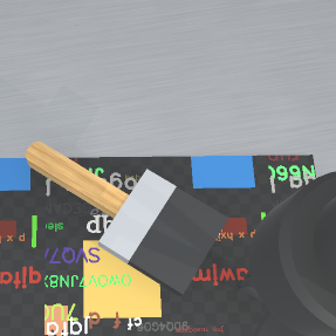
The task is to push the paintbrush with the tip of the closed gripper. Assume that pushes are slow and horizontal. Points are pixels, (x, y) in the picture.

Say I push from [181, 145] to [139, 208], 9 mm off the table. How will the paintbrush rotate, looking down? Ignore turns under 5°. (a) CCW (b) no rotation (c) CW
b
